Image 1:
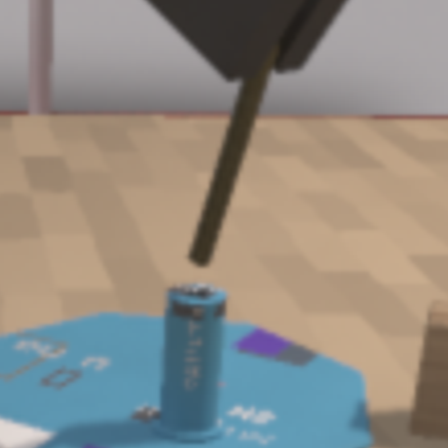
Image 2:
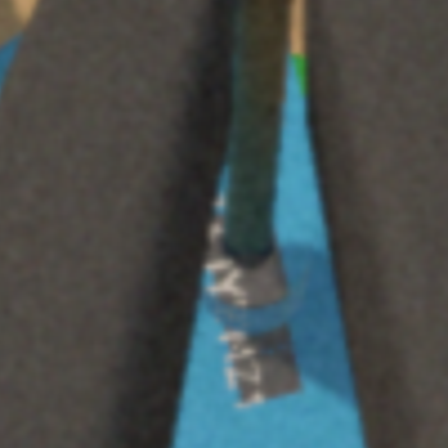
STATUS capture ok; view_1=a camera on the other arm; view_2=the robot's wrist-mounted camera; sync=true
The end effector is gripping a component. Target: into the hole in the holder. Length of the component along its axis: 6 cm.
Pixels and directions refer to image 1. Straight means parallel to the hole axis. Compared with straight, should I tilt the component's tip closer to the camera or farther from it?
Closer to the camera.
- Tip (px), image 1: (199, 260)
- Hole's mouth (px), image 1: (196, 293)
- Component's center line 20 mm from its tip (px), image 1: (229, 164)
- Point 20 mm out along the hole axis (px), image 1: (203, 188)
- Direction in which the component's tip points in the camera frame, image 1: [-0.23, 0.70, 0.67]
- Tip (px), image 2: (248, 230)
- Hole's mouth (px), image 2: (249, 241)
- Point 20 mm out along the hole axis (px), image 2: (246, 206)
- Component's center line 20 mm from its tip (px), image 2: (255, 119)
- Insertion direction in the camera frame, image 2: [0.00, 0.31, 0.95]
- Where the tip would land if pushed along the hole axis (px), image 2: (249, 240)
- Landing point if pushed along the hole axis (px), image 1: (196, 293)
